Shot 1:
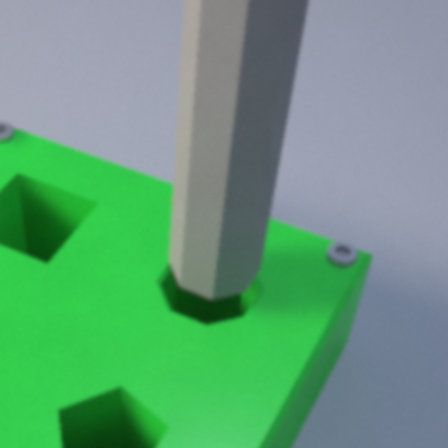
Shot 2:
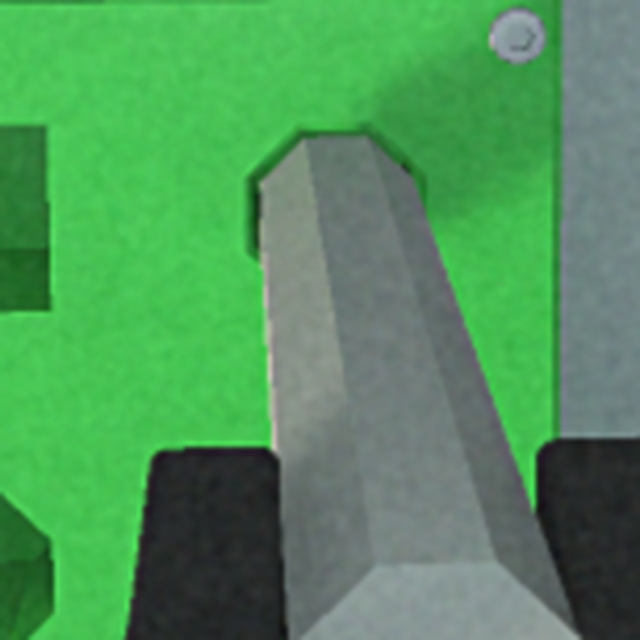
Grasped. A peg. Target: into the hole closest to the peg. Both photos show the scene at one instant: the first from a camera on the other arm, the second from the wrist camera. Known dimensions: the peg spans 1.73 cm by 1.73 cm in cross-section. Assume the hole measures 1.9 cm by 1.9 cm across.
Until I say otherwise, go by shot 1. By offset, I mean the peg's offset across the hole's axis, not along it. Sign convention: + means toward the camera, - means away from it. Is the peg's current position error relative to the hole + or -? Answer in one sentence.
The error is -.

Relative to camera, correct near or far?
Near

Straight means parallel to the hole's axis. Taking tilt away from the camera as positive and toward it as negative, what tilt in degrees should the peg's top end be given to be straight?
+2.9°

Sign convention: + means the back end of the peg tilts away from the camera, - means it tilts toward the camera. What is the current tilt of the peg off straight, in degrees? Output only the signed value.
-2.9

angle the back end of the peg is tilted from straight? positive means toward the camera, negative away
+2.9°
